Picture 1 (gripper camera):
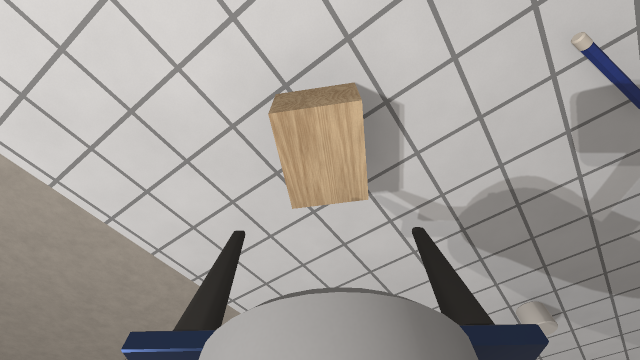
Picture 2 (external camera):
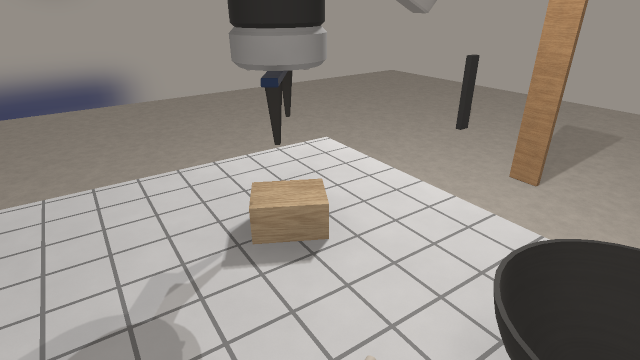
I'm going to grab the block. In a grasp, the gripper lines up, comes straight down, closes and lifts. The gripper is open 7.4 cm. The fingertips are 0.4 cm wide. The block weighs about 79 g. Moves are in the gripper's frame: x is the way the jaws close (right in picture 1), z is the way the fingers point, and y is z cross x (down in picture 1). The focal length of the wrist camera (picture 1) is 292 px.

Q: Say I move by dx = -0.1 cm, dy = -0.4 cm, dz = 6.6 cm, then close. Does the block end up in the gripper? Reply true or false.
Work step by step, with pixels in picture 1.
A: Open fingertips: [263, 153] and [382, 151]
Their height above the table: 3.2 cm
Way in: clear.
The fingers overlap it by 0.5 cm from their tips.
Width at the pads: 5.2 cm
Once gripped, the pads press on it about 5° from head-on.
Weight: about 79 g
Center of mass: [322, 147], 0.3 cm horizontally from the middle of where it's gripped
The pads can hold that.
Answer: true
